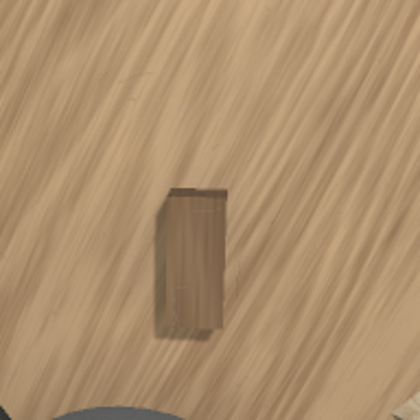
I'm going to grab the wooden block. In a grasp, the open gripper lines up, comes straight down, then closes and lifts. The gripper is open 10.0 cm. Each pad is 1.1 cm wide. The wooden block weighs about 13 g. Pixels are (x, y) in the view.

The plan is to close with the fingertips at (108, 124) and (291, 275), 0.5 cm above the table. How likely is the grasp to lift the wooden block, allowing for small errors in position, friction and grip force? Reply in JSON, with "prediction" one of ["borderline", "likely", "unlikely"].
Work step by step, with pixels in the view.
Way in: clear.
The fingers overlap it by 1.2 cm from their tips.
They meet a corner or a slope.
That's too steep for friction to hold.
Answer: {"prediction": "unlikely"}
